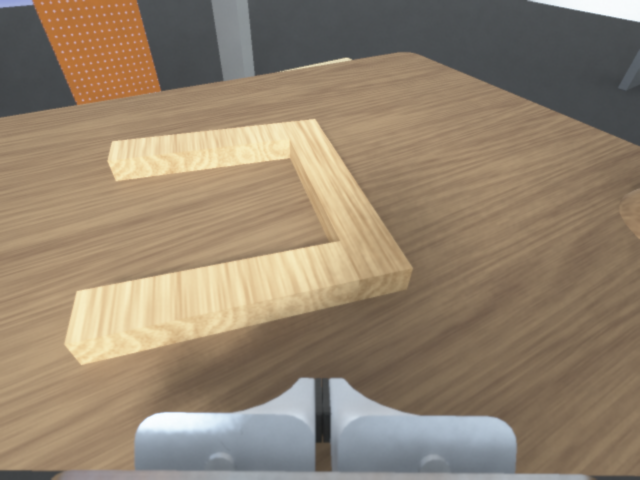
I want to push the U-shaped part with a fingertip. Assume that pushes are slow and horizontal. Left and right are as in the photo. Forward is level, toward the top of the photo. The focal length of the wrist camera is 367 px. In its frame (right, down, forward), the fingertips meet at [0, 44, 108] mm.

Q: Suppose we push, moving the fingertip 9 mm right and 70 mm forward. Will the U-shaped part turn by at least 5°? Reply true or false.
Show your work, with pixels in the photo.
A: The push goes from [321, 390] to [341, 232].
In the photo, it goes mostly up.
The center of mass is at [262, 198].
The push's line passes right of the center of mass.
Pushing up, right of the center of mass, turns it counterclockwise.
Answer: true
